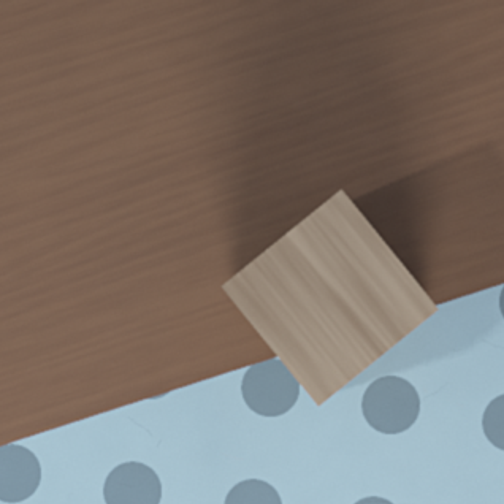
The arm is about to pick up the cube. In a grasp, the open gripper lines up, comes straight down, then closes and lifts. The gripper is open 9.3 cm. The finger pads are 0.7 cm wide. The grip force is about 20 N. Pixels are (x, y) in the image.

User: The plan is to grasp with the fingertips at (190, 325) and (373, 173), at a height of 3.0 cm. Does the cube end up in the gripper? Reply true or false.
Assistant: true
